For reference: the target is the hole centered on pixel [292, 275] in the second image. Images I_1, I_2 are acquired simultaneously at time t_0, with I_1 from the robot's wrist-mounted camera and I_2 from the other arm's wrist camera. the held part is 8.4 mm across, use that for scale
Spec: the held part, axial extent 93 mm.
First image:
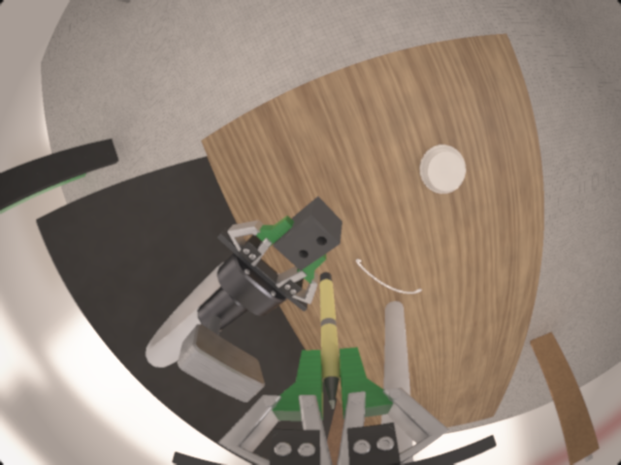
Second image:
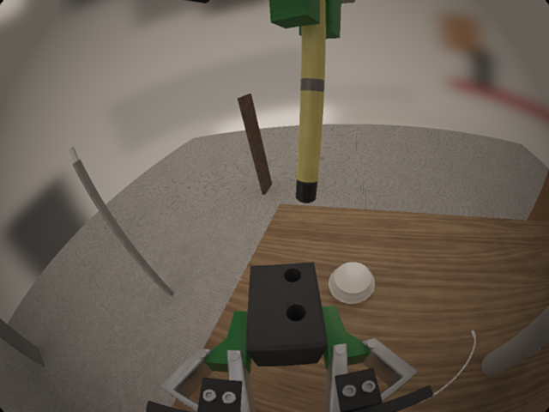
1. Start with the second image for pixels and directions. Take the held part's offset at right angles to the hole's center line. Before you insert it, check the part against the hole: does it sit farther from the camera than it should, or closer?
Farther
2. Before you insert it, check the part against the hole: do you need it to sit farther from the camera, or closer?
Closer
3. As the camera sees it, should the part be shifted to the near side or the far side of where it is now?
the near side
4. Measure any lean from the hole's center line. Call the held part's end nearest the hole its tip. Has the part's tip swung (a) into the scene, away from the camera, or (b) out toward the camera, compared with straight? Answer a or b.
b
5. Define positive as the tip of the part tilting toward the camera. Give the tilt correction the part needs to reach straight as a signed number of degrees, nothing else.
-8
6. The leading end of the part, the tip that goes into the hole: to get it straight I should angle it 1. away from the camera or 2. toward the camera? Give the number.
1
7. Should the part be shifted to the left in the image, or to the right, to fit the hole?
It should be shifted to the left.
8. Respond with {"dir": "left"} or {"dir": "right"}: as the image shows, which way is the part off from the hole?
{"dir": "right"}
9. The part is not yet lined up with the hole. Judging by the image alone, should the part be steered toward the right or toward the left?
Toward the left
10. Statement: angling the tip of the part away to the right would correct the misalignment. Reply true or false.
true
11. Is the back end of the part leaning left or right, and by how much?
Right, 3°
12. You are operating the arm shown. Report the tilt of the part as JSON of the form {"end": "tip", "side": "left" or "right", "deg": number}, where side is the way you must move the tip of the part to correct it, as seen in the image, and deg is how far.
{"end": "tip", "side": "right", "deg": 3}
